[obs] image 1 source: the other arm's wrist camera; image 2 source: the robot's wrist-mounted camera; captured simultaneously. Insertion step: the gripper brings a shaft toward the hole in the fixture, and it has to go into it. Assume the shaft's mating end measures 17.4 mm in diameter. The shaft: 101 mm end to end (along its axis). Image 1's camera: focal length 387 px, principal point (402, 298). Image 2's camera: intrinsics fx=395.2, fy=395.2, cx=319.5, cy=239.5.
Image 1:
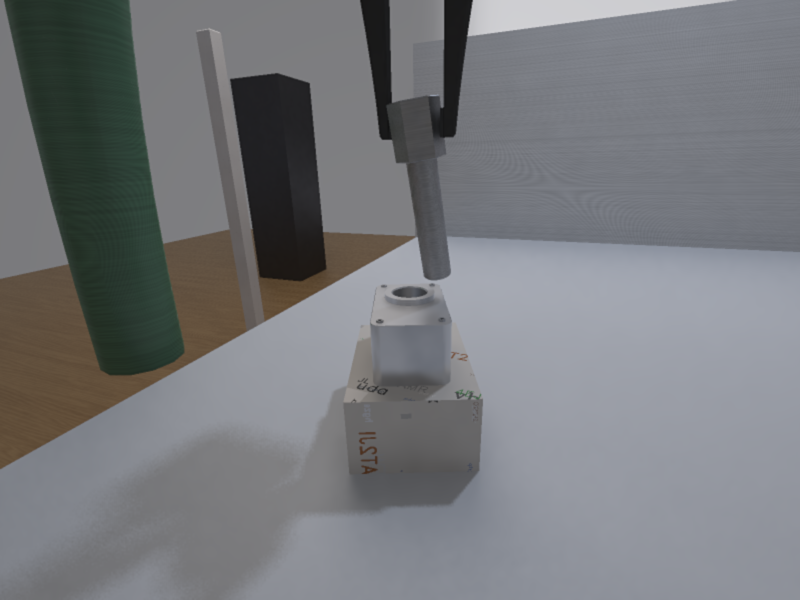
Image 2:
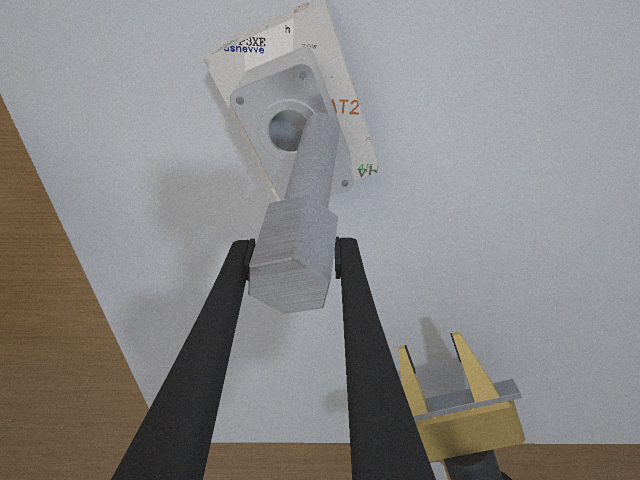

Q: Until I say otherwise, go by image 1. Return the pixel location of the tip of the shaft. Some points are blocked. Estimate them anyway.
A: (437, 275)
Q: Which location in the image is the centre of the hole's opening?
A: (409, 291)
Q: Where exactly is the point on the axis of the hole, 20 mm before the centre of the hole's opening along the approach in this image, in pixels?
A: (409, 261)
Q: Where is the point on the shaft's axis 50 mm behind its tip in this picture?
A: (426, 196)
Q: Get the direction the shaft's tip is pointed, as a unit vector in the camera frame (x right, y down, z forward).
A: [0.17, 0.90, 0.40]
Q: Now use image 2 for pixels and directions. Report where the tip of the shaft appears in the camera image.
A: (322, 128)
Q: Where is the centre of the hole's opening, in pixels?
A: (289, 132)
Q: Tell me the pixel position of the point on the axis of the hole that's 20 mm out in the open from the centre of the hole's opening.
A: (287, 148)
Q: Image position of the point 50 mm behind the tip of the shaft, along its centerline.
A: (308, 190)
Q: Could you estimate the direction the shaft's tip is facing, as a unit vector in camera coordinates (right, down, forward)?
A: [0.11, -0.69, 0.71]
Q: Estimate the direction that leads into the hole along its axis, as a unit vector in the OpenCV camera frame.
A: [0.00, -0.60, 0.80]
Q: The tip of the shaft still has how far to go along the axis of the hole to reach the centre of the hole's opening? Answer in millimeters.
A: 10.3 mm
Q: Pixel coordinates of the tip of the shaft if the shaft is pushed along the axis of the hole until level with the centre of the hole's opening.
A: (322, 121)
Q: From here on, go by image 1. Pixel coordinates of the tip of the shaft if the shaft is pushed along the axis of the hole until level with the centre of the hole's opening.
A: (437, 291)
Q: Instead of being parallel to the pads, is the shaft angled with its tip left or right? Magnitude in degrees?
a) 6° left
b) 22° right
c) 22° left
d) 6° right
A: d
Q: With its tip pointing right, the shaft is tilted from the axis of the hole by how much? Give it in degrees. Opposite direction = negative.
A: 8
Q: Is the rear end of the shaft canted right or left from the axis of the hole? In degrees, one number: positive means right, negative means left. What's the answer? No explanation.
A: -8
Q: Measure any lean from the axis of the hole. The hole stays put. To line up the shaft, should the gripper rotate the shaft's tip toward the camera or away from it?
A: Rotate the tip 5° toward the camera.
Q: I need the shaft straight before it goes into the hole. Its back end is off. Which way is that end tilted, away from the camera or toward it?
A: Toward the camera.
